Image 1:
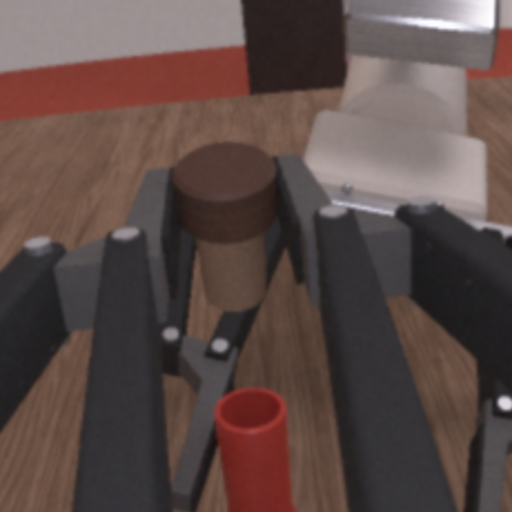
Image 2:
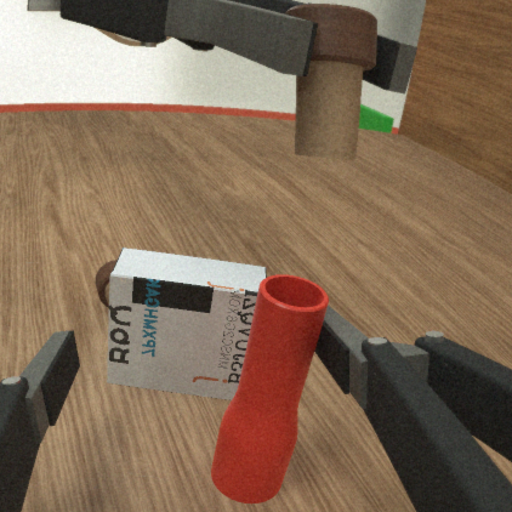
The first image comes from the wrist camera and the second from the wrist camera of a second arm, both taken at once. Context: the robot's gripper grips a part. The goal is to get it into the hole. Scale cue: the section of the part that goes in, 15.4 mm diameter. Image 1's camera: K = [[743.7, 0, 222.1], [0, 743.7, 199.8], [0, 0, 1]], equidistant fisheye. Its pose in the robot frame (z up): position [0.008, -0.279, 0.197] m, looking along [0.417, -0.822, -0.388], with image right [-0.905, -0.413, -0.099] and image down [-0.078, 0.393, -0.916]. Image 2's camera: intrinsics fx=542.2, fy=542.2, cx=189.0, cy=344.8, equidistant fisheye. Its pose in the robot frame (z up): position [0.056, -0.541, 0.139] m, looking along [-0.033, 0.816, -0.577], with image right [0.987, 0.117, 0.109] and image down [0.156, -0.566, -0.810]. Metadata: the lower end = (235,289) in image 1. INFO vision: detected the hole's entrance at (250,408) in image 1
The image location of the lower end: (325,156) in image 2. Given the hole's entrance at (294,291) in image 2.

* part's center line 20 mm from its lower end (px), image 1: (229,222)
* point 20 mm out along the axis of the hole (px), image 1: (243,346)
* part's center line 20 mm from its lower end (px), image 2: (329,73)
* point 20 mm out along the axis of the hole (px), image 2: (310,221)
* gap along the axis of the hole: 36.7 mm
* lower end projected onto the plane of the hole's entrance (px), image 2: (295,289)
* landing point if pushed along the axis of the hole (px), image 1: (248,410)

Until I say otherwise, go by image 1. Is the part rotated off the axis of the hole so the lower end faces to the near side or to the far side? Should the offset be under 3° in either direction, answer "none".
far side

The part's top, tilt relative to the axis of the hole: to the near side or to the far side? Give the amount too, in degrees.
13° to the near side

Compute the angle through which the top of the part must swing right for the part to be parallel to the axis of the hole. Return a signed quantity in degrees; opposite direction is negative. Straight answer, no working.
-1

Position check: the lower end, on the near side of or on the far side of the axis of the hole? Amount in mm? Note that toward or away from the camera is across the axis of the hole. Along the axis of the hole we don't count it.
0.6 mm to the near side
